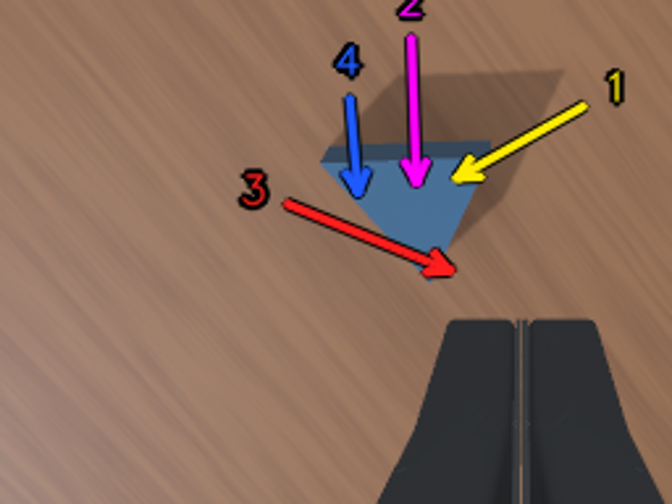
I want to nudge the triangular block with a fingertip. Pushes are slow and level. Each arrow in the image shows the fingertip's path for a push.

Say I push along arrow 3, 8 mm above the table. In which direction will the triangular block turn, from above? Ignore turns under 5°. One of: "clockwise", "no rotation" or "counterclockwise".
counterclockwise
